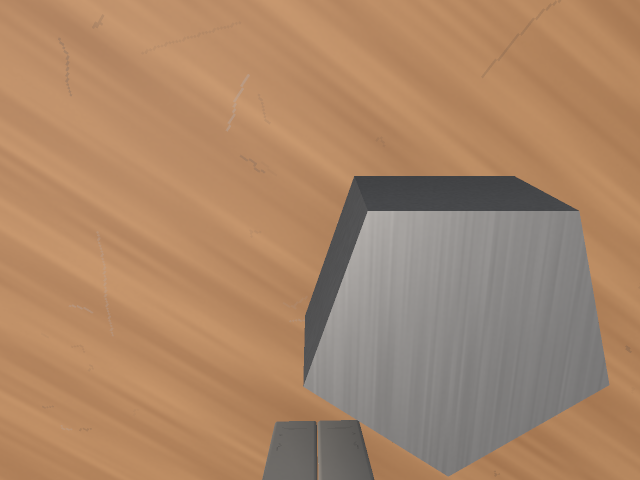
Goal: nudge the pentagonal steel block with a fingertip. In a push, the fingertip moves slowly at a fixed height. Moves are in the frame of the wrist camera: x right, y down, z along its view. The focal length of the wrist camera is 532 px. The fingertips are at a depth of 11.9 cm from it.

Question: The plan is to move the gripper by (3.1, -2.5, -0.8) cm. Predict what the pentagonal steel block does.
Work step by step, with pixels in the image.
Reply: The push goes from (317, 464) to (465, 362).
In the image, it goes mostly right.
The center of mass is at (442, 306). Projected to the push's height, it's at (433, 290).
The push's line passes below the center of mass.
Pushing right, below the center of mass, turns it counterclockwise.
Answer: It slides, and turns counterclockwise by about 40° (seen from above).

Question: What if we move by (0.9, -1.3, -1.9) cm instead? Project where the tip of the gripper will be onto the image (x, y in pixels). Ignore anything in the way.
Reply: (364, 435)
